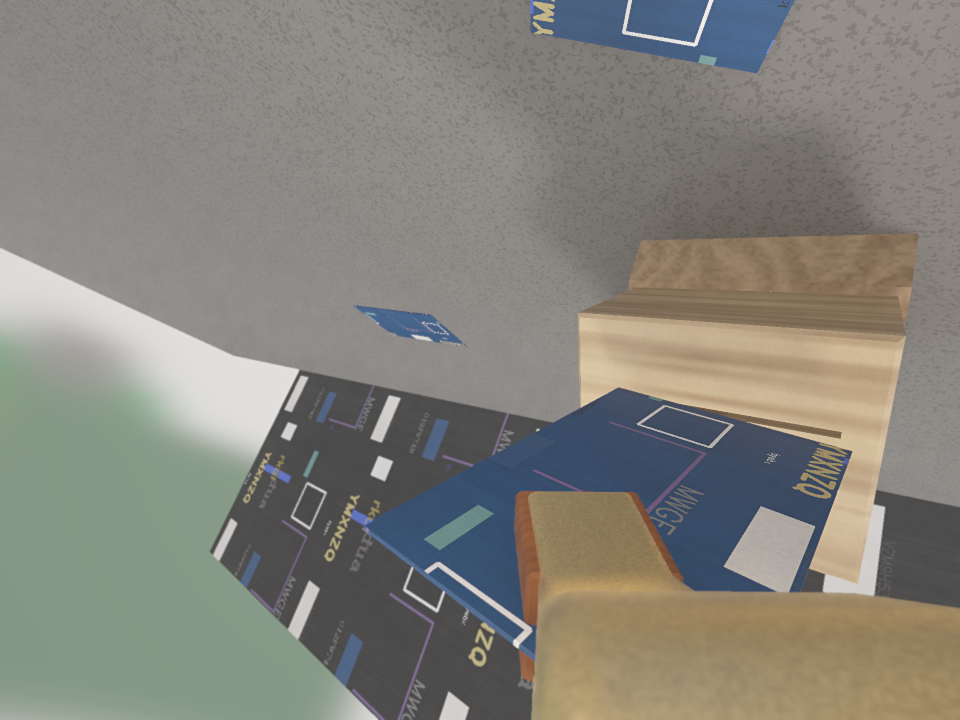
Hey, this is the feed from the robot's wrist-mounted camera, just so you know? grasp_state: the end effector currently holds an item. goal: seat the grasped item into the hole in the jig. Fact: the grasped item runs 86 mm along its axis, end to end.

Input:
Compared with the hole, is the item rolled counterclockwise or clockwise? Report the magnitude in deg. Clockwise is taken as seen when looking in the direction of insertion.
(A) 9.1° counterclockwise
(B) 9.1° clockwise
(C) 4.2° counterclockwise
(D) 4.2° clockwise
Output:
D
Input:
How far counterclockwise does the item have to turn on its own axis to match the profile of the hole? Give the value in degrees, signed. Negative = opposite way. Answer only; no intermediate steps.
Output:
4.2
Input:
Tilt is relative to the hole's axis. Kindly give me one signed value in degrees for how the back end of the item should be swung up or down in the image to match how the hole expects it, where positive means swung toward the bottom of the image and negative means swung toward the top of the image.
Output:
+2.5°
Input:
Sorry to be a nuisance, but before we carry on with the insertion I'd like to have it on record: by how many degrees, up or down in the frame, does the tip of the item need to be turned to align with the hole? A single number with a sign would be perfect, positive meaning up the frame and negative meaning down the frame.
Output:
+2.5°
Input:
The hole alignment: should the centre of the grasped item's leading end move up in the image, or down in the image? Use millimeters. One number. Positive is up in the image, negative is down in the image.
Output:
-1.9
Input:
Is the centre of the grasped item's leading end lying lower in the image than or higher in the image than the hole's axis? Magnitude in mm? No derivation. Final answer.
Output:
higher, 1.9 mm
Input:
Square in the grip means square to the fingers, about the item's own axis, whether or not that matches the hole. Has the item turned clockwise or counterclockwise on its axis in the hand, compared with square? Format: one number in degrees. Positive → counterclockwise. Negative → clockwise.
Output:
0.0
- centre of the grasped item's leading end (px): [718, 415]
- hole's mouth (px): [711, 412]
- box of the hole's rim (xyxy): [613, 392, 838, 438]
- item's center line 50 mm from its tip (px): [625, 500]
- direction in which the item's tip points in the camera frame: [0.68, -0.22, 0.70]
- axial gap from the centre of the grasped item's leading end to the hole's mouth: 5.1 mm
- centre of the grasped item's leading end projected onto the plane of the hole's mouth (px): [723, 408]
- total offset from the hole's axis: 3.3 mm
